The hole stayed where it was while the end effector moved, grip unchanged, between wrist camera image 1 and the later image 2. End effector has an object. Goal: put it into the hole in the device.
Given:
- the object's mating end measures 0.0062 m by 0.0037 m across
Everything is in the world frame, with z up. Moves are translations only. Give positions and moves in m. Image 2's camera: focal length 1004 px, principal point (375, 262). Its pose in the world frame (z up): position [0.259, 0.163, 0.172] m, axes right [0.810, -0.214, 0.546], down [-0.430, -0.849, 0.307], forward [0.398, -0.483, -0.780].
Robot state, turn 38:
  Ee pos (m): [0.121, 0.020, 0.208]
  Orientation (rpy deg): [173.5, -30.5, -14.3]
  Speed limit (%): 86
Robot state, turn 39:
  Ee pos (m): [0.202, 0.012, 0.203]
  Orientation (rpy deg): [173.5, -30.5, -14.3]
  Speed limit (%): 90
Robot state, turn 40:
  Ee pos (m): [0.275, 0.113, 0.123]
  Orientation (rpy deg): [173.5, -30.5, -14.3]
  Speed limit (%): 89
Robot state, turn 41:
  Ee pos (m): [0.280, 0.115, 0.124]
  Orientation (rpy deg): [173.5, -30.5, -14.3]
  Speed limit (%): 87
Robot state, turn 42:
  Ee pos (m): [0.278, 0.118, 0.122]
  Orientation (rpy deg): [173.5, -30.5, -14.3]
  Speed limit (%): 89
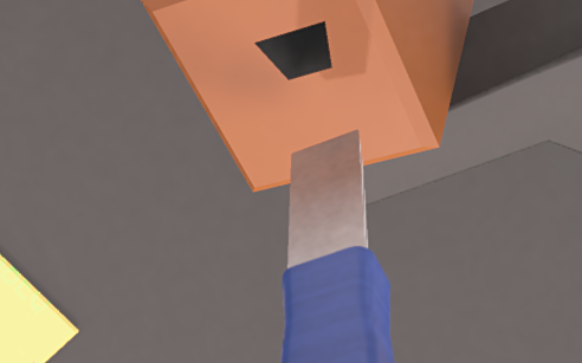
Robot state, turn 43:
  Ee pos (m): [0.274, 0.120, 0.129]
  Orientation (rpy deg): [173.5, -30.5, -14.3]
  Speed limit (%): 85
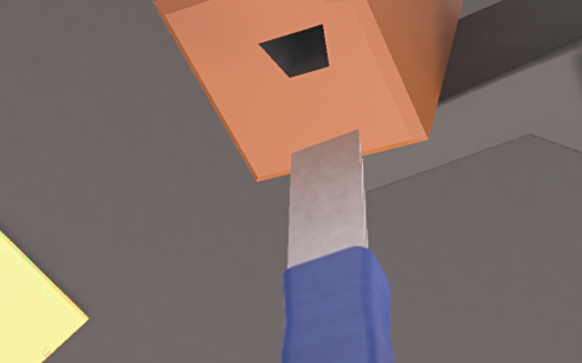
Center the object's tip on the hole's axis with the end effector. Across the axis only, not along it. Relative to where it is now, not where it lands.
[-0.005, 0.002, -0.004]
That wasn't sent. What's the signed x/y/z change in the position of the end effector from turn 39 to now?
[0.072, 0.108, -0.074]
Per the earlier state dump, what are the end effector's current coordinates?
[0.274, 0.120, 0.129]
